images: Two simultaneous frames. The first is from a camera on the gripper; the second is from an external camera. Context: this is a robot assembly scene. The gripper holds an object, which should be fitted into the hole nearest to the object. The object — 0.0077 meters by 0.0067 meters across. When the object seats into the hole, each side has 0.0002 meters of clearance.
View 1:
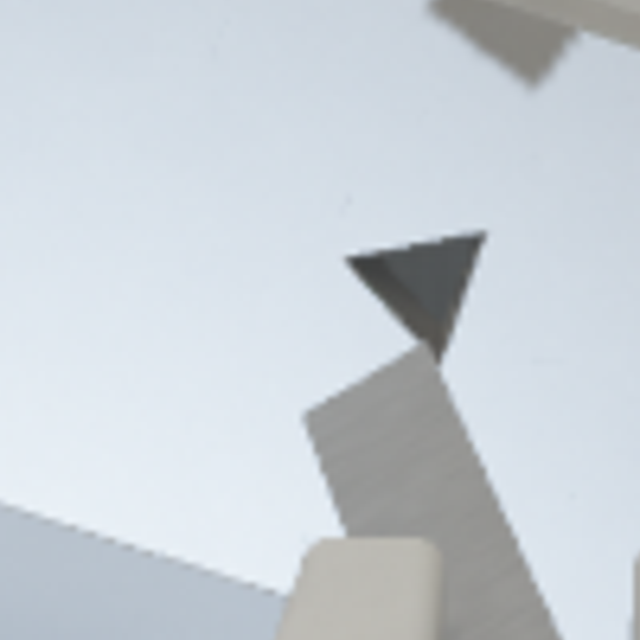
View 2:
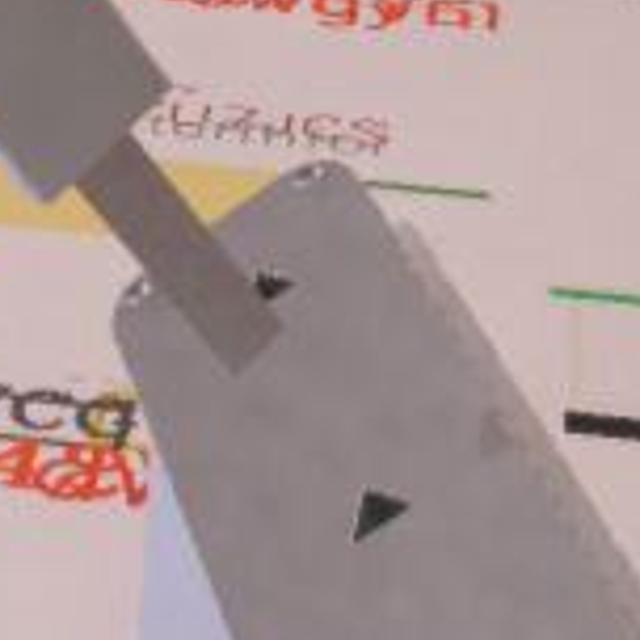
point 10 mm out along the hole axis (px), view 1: (418, 334)
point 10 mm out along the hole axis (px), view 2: (331, 456)
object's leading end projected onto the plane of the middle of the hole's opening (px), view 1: (400, 271)
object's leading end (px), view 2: (248, 343)
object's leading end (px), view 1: (384, 411)
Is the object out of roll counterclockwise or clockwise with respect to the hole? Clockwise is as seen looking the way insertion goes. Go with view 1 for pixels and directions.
counterclockwise
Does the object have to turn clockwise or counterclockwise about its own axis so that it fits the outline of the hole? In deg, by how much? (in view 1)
clockwise, 18°
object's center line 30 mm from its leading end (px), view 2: (111, 175)
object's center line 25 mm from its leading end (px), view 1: (456, 586)
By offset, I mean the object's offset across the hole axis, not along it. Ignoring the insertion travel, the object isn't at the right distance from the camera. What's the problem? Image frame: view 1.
It's too close to the camera.
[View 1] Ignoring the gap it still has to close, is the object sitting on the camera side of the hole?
Yes
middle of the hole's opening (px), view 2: (375, 512)
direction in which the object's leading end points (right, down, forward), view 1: [-0.18, -0.44, 0.88]
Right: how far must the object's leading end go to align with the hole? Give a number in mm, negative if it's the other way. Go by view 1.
+1.4
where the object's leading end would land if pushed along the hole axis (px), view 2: (375, 502)
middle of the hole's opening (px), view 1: (423, 286)
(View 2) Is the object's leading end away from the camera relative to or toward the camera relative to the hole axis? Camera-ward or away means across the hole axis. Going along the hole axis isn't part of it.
away
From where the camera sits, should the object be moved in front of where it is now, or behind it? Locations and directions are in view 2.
in front
